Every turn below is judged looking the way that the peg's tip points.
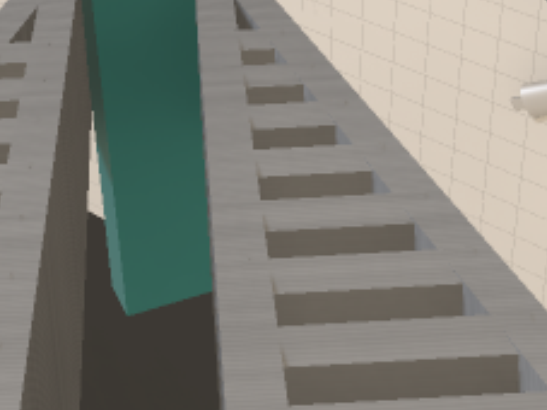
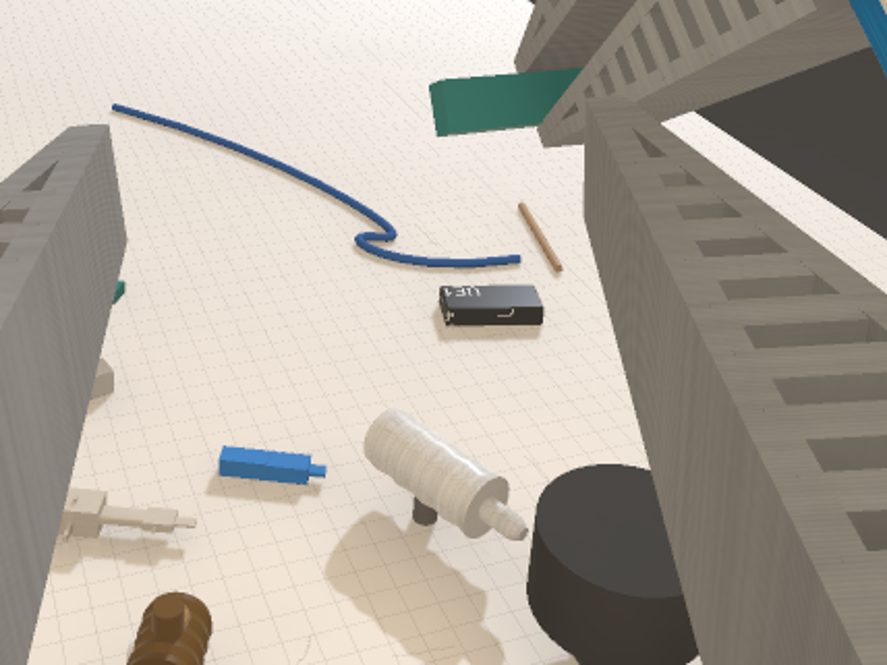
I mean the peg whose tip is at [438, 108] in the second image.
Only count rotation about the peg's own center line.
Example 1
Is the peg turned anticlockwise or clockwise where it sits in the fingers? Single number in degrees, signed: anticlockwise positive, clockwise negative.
18

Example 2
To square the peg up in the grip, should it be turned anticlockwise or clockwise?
clockwise
